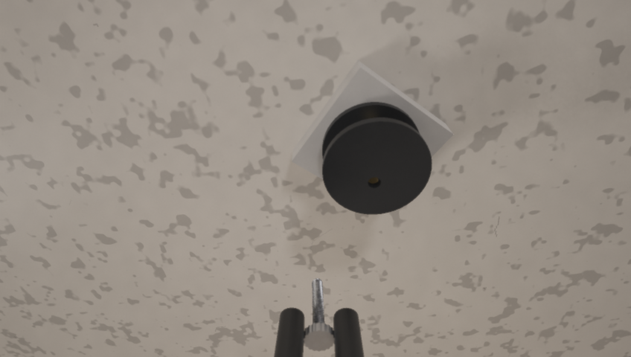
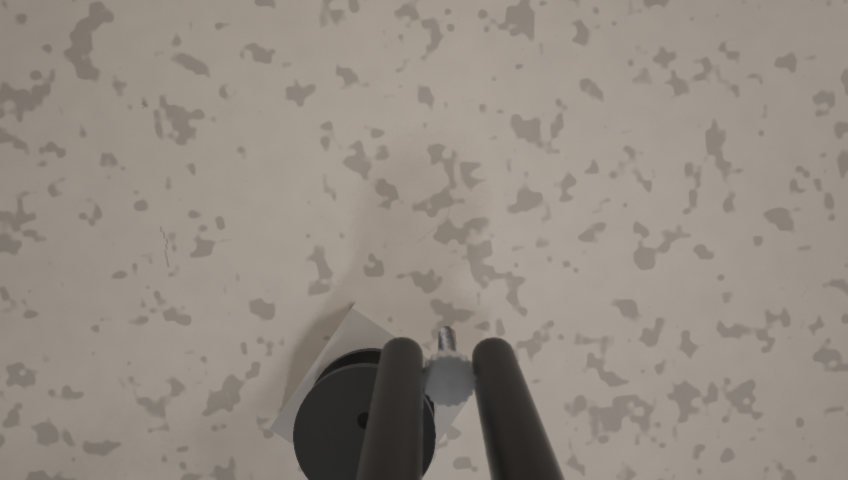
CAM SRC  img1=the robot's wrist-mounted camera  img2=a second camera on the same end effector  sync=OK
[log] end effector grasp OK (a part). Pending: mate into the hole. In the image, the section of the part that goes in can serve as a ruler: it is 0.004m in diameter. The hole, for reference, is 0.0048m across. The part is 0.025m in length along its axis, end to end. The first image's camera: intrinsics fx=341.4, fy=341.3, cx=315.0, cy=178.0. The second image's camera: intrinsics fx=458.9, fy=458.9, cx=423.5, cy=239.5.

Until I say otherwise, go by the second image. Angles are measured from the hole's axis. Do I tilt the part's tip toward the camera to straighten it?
No.
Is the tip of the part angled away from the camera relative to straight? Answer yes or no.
no
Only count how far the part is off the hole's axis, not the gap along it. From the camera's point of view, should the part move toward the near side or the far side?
Toward the far side.
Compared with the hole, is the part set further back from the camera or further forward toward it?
Further forward
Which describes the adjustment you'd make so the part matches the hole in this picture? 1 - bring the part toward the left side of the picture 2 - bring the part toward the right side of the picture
1
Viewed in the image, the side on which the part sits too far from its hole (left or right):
Right
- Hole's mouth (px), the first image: [374, 182]
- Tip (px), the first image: [317, 282]
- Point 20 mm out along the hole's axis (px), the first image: [382, 216]
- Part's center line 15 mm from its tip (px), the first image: [318, 315]
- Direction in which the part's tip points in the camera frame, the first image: [-0.02, -0.46, 0.89]
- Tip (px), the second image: [446, 333]
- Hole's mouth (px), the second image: [365, 420]
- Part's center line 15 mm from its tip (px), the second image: [447, 359]
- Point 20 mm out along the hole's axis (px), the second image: [355, 458]
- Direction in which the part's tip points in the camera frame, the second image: [0.03, -0.14, 0.99]
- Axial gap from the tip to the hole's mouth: 21 mm
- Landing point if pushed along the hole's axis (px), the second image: [442, 314]
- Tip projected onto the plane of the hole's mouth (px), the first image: [317, 241]
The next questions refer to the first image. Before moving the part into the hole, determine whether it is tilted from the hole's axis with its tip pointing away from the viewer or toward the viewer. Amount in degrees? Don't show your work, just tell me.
5° away
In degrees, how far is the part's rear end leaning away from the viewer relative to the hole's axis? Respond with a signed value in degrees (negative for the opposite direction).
-5
